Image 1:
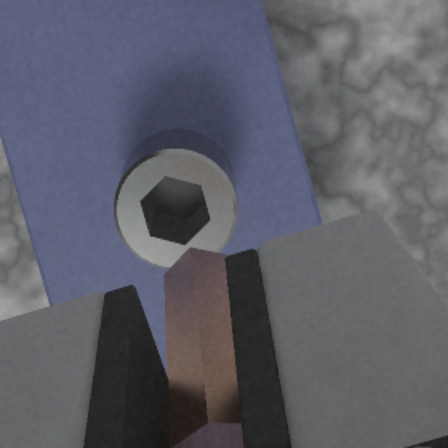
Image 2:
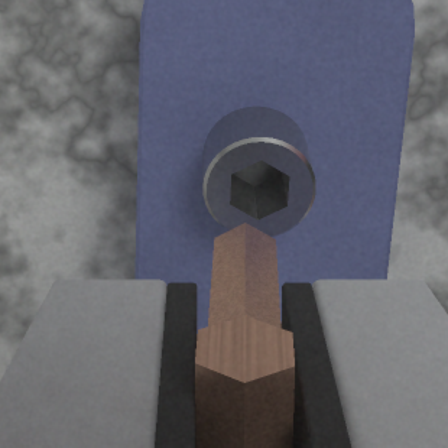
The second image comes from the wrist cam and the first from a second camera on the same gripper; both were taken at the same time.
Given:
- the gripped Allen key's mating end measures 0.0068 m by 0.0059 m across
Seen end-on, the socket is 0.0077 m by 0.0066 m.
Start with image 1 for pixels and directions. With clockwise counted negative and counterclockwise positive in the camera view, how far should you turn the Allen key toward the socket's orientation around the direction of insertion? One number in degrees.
-2.3°
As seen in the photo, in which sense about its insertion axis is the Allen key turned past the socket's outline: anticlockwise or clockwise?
anticlockwise
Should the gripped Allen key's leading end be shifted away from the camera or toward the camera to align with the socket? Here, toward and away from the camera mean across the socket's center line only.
Toward
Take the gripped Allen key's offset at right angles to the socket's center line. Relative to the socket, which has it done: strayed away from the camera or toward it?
away
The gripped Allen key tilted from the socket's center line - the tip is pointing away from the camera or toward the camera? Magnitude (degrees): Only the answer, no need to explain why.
Toward, 1.8 degrees
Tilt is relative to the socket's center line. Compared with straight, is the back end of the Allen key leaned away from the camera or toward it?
Away from the camera
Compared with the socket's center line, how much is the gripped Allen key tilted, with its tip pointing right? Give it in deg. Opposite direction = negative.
-3.5
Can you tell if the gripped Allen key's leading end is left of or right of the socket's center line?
Right
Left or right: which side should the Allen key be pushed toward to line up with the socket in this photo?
left
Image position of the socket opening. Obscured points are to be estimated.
[175, 210]
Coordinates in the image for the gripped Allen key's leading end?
[201, 280]
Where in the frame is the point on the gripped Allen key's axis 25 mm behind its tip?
[221, 440]
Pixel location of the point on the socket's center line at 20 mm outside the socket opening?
[167, 283]
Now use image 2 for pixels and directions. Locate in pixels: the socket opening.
[259, 190]
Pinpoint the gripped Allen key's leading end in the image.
[244, 252]
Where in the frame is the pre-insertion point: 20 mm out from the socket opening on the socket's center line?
[271, 292]
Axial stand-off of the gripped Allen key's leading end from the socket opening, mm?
16.3 mm
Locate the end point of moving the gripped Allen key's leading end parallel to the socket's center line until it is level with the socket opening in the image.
[239, 175]
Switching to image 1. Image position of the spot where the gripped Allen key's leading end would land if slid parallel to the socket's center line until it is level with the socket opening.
[202, 221]
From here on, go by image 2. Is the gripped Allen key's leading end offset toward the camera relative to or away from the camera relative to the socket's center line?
Toward
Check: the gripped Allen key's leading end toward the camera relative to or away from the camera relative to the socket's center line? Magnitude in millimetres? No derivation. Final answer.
Toward, 2.2 mm
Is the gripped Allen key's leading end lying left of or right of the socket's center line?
Left
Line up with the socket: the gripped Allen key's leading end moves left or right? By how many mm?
Right, 2.2 mm
